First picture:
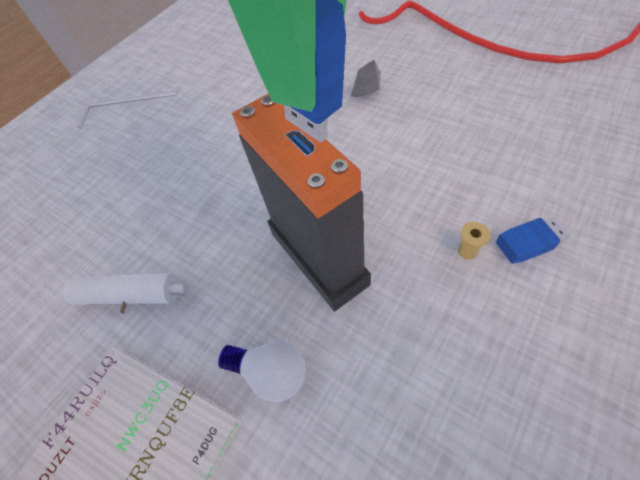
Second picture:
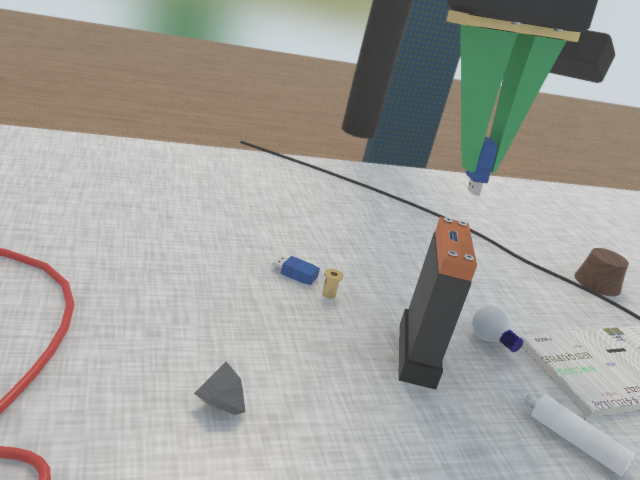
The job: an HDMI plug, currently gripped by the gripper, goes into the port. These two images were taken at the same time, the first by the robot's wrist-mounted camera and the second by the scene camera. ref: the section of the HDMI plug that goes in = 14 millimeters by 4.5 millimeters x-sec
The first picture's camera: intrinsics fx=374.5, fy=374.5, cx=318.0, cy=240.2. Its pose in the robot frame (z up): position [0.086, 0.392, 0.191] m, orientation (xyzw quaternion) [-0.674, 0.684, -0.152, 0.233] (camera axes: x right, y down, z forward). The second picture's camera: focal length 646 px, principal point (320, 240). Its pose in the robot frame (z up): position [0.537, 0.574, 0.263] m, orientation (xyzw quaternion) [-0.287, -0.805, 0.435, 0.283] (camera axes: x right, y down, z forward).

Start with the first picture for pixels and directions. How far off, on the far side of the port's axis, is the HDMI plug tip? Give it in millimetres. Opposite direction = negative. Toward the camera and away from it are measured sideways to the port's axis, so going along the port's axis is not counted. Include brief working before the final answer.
The first picture: bottom at (308, 126), port at (301, 141)
The second picture: bottom at (472, 192), port at (453, 235)
Let g be the gap along the axis, d the offset away from the first picture's camera, and s the offset to the right in the first picture
s ≈ 3.1 mm
In the first picture it looks 3.7 mm out along the axis: 0.74 g + 0.68 d - 0.01 s = 3.7
In the second picture it looks 30.7 mm out along the axis: 0.91 g - 0.39 d + 0.11 s = 30.7
Solving: g = 24.4 mm, d = -21.0 mm
Answer: -21.0
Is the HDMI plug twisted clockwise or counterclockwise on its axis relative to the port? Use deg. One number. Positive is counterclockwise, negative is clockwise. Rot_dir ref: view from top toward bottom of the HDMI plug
11
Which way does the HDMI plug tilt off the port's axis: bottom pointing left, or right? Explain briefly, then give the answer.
Bottom at (308, 126)
10 mm back along its center line: (307, 98)
If it were straight, that would be at (303, 97)
The difference has a component of 3.6 px right
At about 3.78 px/mm, that's 3.6 / 3.78 = 1.0 mm
Its top leans asin(1.0 / 10) = 6° that way, so its bottom points left
Answer: Left
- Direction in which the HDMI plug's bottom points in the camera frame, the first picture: [0.01, 0.49, 0.87]
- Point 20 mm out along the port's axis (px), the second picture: (463, 207)
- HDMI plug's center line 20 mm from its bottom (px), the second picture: (480, 162)
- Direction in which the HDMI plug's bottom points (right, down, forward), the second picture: [-0.16, 0.91, 0.37]
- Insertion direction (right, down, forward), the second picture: [-0.21, 0.86, 0.46]
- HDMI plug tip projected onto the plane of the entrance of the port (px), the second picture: (461, 224)
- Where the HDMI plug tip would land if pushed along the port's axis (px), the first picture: (317, 182)
